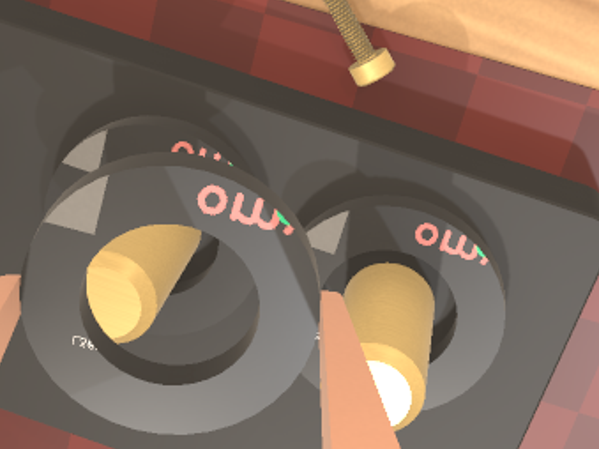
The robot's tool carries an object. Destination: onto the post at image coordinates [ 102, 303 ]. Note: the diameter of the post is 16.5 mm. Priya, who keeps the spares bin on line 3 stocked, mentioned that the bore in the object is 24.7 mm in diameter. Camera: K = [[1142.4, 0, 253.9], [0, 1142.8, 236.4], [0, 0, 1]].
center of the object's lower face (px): x=173, y=288
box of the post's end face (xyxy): [65, 267, 140, 338]
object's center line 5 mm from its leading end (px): x=169, y=305
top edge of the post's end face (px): x=100, y=267
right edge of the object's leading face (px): x=319, y=290
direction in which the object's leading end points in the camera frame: [0.03, -0.40, 0.91]
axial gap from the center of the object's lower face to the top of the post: 13.6 mm
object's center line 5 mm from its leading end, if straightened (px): x=164, y=304
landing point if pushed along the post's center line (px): x=196, y=250
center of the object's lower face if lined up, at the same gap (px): x=74, y=344

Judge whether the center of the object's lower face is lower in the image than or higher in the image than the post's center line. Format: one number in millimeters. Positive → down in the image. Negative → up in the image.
-10.4

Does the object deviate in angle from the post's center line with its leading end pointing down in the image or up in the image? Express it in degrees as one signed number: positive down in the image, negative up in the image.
-1

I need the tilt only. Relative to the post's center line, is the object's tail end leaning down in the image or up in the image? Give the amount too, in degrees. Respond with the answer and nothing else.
1° down

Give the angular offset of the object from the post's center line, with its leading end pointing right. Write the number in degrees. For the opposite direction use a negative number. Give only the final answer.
-9

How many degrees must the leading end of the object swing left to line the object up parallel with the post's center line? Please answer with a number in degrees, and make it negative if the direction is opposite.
-9
